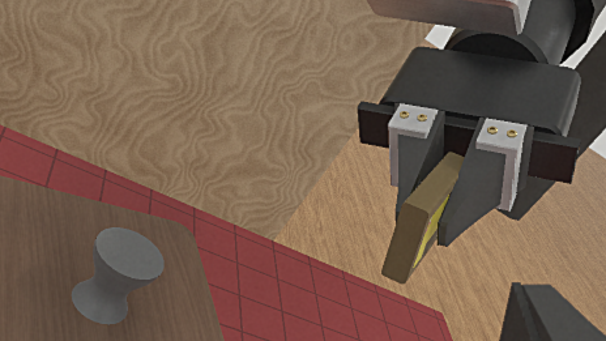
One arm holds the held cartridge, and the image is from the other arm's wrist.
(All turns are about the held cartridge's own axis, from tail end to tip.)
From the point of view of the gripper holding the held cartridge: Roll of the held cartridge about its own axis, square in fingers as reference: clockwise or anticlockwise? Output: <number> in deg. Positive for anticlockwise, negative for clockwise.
11
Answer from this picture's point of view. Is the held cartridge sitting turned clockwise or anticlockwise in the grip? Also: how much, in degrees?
Clockwise, 11°
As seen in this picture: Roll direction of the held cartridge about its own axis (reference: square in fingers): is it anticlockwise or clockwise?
Clockwise
